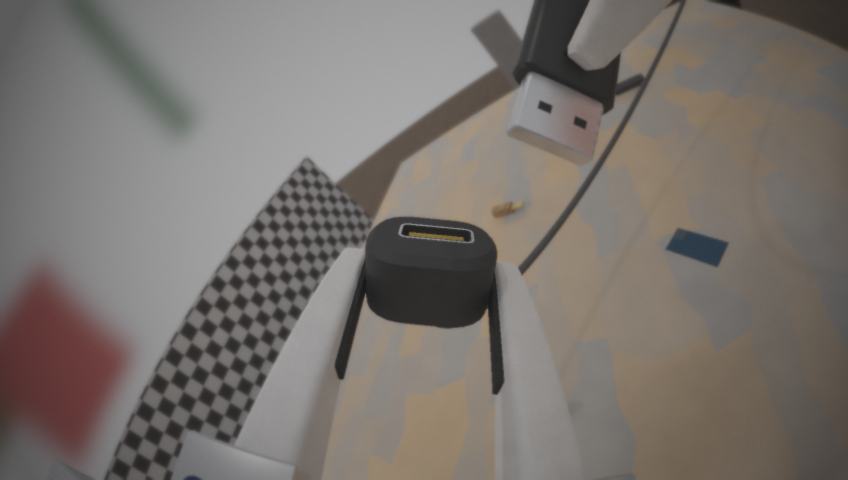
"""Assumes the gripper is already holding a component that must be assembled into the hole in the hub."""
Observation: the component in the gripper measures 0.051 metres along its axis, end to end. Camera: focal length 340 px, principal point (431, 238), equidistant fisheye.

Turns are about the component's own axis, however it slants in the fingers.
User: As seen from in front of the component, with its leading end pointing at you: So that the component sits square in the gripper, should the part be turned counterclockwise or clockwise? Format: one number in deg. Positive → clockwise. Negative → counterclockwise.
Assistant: +4
